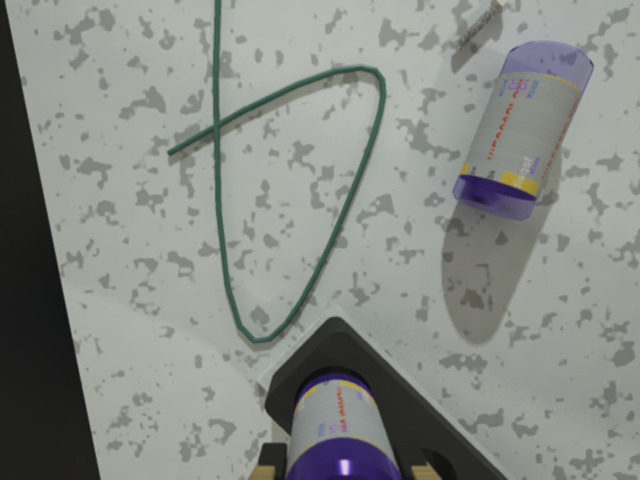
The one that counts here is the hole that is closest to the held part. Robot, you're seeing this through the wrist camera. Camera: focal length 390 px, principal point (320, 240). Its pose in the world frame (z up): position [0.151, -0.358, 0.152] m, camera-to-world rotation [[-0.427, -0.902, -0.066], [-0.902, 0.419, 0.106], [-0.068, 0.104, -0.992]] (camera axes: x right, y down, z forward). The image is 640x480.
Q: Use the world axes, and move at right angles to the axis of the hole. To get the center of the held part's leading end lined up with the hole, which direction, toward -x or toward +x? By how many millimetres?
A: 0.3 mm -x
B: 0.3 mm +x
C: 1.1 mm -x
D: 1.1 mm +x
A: C

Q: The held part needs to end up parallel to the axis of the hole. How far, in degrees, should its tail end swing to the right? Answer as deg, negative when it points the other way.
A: 1

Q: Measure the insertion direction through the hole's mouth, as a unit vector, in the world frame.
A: [-0.04, 0.12, -0.99]

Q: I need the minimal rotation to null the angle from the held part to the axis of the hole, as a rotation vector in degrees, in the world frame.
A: [1, -1, 0]

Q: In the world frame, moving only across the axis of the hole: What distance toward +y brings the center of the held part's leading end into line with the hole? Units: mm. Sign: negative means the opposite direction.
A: 0.6
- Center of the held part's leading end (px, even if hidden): (335, 412)
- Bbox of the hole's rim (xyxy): [294, 366, 374, 445]
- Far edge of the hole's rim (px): (339, 445)
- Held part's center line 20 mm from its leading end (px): (338, 439)
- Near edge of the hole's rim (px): (329, 366)
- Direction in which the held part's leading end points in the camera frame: [0.00, 0.00, 1.00]
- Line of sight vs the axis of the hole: 24°
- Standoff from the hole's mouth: 8.3 mm
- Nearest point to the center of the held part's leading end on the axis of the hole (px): (335, 415)
